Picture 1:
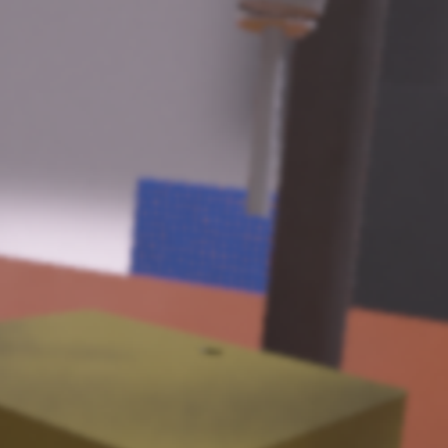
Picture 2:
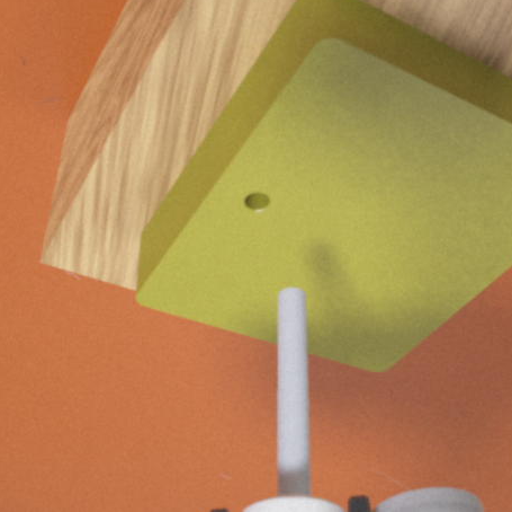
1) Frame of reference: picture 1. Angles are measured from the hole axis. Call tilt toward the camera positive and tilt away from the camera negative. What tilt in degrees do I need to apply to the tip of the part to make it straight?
-4°

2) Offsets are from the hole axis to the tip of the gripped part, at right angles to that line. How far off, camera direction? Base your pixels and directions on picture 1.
4.2 mm too close to the camera.

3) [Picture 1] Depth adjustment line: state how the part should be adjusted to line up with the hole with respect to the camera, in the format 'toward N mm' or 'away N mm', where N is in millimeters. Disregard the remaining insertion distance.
away 4.2 mm

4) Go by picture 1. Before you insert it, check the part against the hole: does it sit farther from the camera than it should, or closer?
Closer

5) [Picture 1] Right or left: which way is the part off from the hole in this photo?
It's off to the right.

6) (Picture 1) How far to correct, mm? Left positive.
5.5 mm

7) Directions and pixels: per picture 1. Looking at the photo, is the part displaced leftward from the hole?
No
